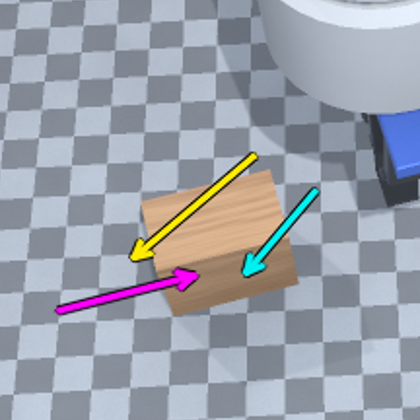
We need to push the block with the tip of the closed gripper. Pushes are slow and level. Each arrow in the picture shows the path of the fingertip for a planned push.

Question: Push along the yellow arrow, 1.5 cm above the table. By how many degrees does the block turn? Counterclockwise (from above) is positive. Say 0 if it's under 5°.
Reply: 24
